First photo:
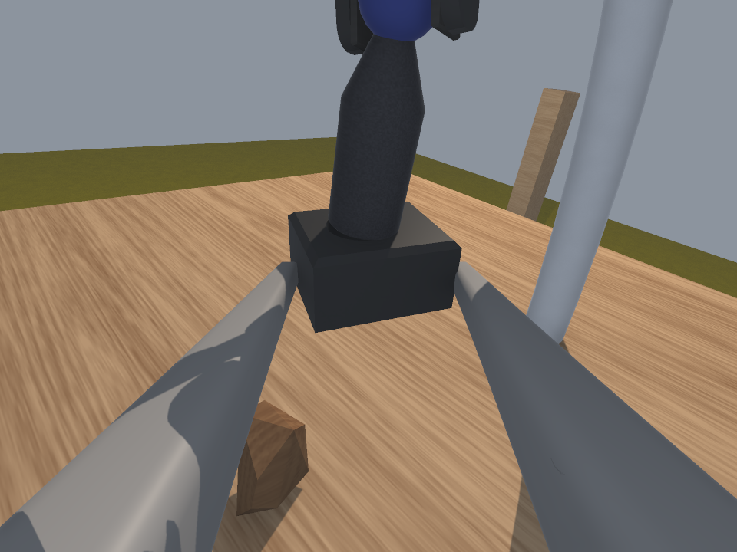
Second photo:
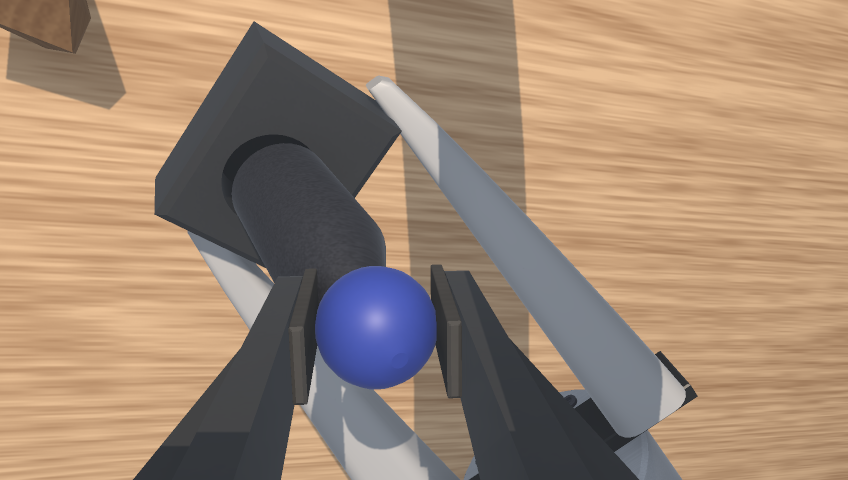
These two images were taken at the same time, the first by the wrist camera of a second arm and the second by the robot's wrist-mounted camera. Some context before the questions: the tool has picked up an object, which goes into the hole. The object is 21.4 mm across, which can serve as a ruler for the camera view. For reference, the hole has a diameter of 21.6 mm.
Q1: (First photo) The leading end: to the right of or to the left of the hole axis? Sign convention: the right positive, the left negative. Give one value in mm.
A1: 1

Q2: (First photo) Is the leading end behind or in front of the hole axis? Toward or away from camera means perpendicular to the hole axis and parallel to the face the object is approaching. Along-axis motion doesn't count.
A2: in front

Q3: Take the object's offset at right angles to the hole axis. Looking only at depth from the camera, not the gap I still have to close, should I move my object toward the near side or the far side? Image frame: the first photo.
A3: Toward the far side.

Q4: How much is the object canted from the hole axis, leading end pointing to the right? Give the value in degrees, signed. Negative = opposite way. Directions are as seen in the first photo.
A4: -6

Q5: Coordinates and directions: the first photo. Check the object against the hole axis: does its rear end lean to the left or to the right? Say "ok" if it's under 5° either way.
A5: right

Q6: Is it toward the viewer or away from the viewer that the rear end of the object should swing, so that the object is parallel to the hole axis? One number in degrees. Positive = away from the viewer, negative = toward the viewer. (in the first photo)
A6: 5
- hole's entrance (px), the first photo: (361, 225)
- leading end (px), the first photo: (363, 222)
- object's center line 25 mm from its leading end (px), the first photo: (377, 139)
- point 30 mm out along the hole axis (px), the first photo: (365, 121)
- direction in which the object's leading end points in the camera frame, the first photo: [-0.15, 0.81, 0.57]
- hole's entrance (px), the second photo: (272, 182)
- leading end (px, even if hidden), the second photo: (281, 189)
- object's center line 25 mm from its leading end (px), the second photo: (315, 239)
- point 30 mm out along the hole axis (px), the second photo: (292, 244)
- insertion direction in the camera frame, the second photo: [-0.28, -0.44, 0.85]
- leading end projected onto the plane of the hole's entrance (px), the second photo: (280, 186)
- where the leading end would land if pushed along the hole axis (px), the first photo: (363, 227)
